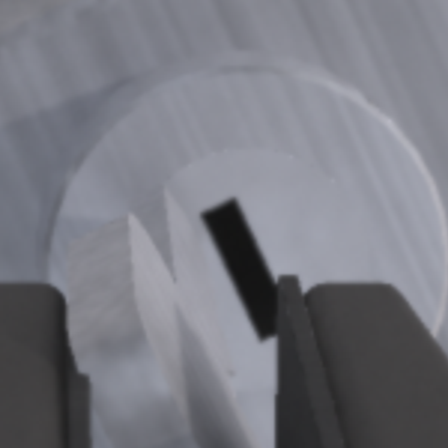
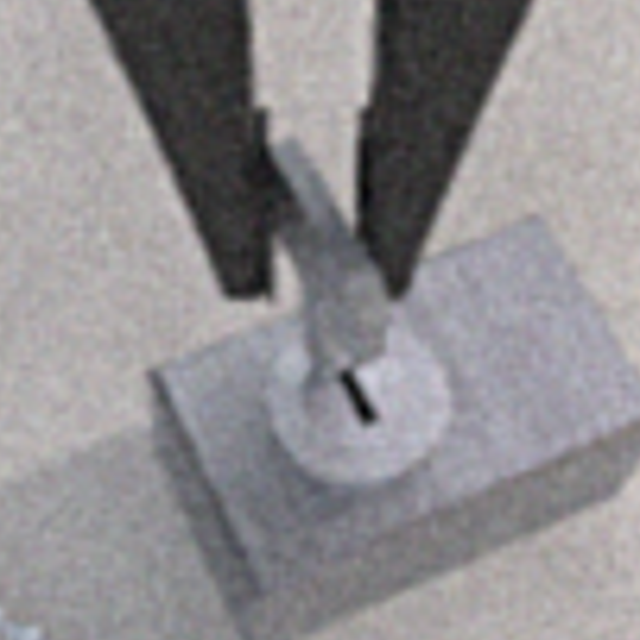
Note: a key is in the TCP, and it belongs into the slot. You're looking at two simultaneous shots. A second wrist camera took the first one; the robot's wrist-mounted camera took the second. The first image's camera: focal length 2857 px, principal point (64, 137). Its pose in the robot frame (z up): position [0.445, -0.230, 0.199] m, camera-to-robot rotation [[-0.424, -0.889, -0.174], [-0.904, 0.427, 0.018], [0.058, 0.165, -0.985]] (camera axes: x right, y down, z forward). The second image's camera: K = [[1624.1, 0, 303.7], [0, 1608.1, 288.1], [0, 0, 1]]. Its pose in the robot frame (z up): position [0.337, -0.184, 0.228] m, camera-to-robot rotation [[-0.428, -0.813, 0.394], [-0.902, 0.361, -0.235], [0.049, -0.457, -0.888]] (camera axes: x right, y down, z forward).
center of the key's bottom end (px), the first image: (177, 240)
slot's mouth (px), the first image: (247, 269)
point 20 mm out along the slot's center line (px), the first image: (295, 352)
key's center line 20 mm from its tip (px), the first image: (192, 349)
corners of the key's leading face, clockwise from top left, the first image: (151, 229), (184, 213), (203, 250), (170, 266)
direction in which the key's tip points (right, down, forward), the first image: [0.00, -0.24, 0.97]
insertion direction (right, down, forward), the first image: [-0.06, -0.16, 0.98]
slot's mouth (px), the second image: (357, 396)
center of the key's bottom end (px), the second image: (324, 376)
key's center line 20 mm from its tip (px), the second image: (324, 319)
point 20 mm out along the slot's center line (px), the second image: (370, 328)
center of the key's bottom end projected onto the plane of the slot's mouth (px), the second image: (323, 380)
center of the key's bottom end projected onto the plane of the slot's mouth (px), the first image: (175, 235)
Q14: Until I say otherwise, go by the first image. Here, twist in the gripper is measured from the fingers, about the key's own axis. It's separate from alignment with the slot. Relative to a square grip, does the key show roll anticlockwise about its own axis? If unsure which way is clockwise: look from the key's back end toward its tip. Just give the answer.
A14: yes
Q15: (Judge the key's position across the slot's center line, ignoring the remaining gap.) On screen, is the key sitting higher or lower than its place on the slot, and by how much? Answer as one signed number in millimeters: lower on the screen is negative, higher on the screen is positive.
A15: +2 mm
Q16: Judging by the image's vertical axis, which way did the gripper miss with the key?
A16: Up
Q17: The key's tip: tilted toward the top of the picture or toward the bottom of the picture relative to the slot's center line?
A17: up
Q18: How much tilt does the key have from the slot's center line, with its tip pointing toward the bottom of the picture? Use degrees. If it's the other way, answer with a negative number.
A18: -5
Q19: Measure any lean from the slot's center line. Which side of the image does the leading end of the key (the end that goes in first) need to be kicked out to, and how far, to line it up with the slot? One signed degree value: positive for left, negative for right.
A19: 3°
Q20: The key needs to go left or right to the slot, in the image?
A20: Right
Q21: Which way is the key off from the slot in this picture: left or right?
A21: left
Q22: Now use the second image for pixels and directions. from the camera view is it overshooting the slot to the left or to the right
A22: to the left
